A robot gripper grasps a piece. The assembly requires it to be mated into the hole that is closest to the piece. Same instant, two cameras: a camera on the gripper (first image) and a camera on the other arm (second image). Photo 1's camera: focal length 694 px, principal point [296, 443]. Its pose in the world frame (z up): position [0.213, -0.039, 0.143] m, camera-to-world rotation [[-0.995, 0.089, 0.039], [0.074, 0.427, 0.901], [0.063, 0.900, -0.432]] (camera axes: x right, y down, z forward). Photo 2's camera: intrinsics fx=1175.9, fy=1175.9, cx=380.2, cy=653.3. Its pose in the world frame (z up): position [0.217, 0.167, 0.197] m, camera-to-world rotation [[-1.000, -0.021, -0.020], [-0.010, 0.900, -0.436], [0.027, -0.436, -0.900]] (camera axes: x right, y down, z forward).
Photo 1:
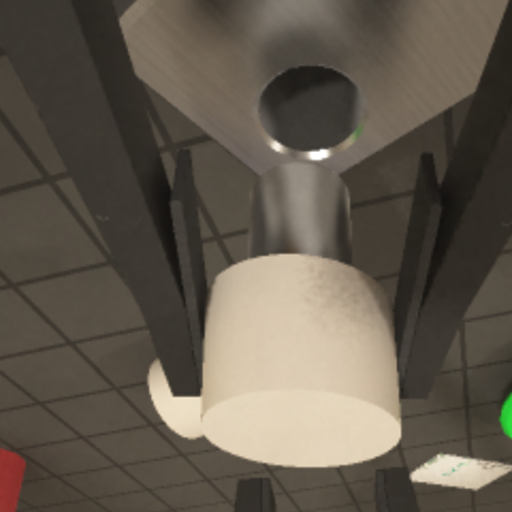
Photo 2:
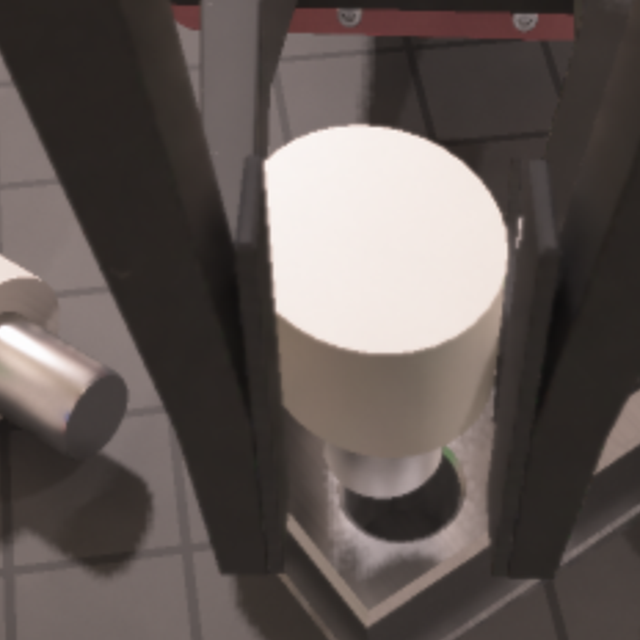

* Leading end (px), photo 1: [299, 196]
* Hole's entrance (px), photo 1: [310, 115]
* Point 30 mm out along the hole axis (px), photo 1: [312, 242]
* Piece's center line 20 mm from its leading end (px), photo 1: [300, 287]
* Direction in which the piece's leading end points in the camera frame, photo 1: [-0.01, -0.93, 0.36]
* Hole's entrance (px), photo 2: [401, 486]
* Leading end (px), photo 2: [383, 448]
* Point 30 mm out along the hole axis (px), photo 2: [397, 379]
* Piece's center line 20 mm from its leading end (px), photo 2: [379, 372]
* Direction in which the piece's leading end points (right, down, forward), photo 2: [0.03, 0.37, 0.93]
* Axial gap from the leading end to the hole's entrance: 17 mm
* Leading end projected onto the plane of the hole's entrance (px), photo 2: [387, 502]
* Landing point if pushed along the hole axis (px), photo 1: [299, 129]
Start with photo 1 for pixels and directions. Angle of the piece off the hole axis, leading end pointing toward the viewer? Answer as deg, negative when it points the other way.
2
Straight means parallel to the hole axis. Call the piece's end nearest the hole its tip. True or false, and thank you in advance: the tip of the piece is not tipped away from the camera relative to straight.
True
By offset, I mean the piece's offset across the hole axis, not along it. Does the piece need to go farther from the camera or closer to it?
Closer to the camera, by 3 mm.
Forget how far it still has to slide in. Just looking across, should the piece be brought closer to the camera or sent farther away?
closer
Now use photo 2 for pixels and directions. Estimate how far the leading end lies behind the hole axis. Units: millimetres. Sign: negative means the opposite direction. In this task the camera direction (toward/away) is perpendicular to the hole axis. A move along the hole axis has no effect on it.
-3
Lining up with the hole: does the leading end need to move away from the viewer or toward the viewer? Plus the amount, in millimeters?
Away, 3 mm
